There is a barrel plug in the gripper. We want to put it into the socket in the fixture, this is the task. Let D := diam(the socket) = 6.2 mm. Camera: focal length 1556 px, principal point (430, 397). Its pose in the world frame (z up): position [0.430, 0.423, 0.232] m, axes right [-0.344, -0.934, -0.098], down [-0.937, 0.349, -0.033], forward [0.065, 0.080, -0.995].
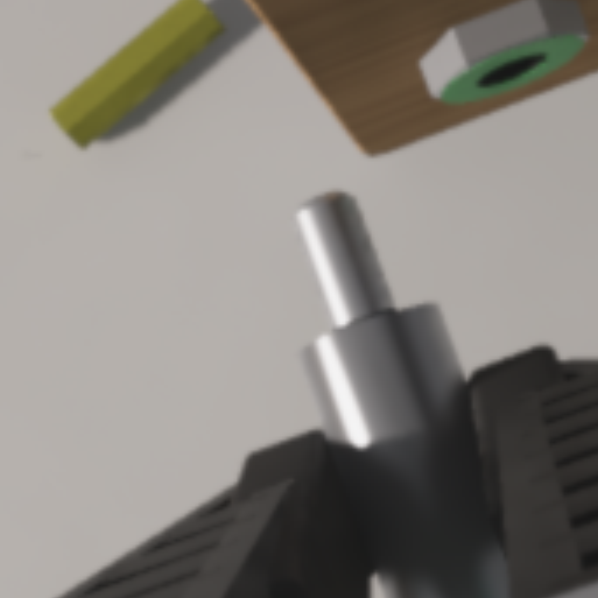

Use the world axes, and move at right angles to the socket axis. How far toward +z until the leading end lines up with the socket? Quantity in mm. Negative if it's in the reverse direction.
-1

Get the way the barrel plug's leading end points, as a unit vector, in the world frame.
[1.00, 0.00, 0.00]

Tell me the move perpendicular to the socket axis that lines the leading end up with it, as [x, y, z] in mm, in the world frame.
[0.0, -17.8, -1.2]

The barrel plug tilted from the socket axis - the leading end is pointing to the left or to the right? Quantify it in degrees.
0.0 deg

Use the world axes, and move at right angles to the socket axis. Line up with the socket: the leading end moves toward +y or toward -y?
-y

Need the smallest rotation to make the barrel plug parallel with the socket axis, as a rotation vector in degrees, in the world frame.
[0, 0, 0]
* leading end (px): (320, 200)
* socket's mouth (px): (512, 70)
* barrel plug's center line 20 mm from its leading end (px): (406, 437)
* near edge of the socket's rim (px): (511, 59)
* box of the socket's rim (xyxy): [475, 52, 548, 86]
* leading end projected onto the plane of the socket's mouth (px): (301, 148)
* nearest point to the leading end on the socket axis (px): (531, 121)
